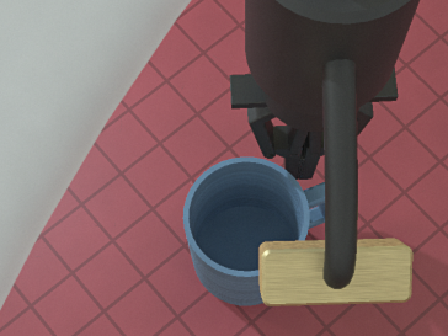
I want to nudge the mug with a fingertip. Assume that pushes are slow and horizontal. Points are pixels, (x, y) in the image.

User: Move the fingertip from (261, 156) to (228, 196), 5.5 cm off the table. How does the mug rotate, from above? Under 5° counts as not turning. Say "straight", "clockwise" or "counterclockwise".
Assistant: counterclockwise
